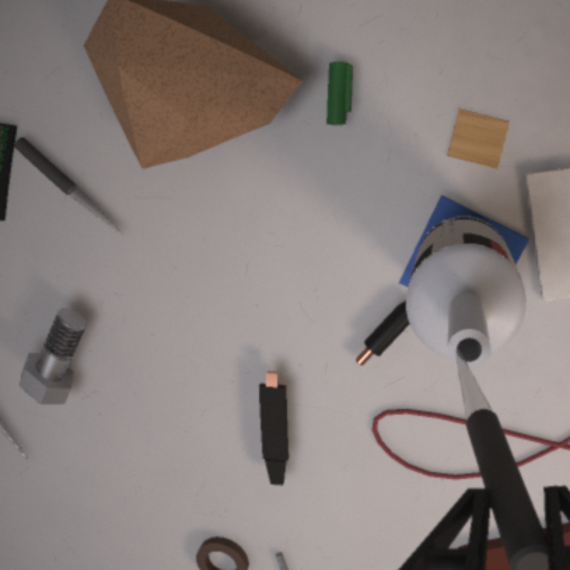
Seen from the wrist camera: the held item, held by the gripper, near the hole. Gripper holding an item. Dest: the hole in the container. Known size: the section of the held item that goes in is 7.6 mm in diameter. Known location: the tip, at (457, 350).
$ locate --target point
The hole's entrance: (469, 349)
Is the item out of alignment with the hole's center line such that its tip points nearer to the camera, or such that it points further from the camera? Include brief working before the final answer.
Tip at (457, 350)
50 mm back along its center line: (487, 438)
If it were straight, that would be at (458, 424)
The difference has a component of 16.7 px further from the camera
At about 3.67 px/mm, that's 16.7 / 3.67 = 4.6 mm
Its rear end leans asin(4.6 / 50) = 5° that way, so its tip points nearer to the camera
=> nearer
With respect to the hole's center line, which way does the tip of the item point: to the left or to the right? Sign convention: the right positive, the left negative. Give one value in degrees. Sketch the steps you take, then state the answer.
Tip at (457, 350)
50 mm back along its center line: (487, 438)
If it were straight, that would be at (458, 424)
The difference has a component of 28.7 px to the right
At about 4.19 px/mm, that's 28.7 / 4.19 = 6.8 mm
Its rear end leans asin(6.8 / 50) = 8° that way, so its tip points to the left
=> -8
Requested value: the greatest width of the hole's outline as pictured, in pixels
26 px
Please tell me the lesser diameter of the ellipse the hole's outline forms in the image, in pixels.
24 px
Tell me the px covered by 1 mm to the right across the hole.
3.2
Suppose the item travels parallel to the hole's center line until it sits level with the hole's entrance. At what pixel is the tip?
(457, 348)
